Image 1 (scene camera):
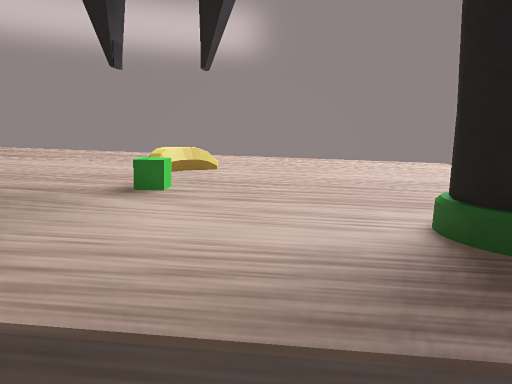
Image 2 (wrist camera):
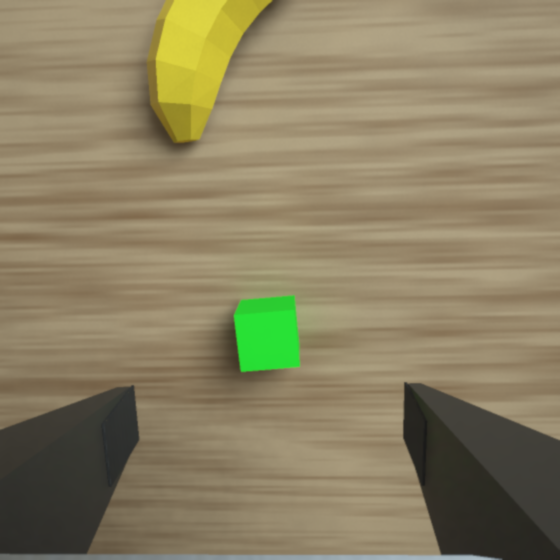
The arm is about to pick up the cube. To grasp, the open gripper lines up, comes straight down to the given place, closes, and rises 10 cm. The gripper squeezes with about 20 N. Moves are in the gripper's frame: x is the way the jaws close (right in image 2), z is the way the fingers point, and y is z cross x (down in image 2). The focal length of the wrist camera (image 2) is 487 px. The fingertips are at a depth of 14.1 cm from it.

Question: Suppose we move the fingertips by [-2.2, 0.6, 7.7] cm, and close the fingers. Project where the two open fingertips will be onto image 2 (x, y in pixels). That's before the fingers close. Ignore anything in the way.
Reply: [145, 342] and [316, 339]

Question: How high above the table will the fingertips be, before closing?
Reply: 2.9 cm

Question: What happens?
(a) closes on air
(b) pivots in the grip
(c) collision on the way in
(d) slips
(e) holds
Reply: a
